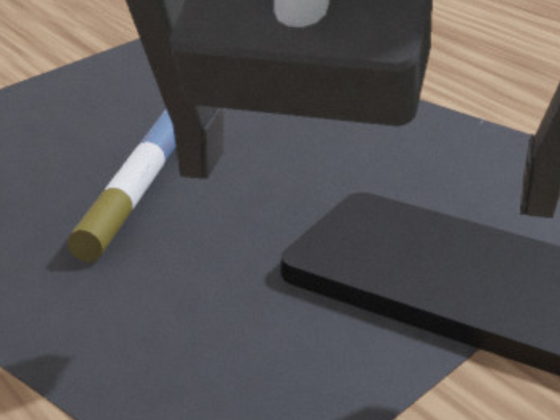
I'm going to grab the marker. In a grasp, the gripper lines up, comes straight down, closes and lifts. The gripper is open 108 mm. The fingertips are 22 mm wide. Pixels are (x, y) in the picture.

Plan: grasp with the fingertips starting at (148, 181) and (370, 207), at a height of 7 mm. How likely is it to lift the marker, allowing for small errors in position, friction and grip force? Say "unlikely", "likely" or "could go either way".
unlikely
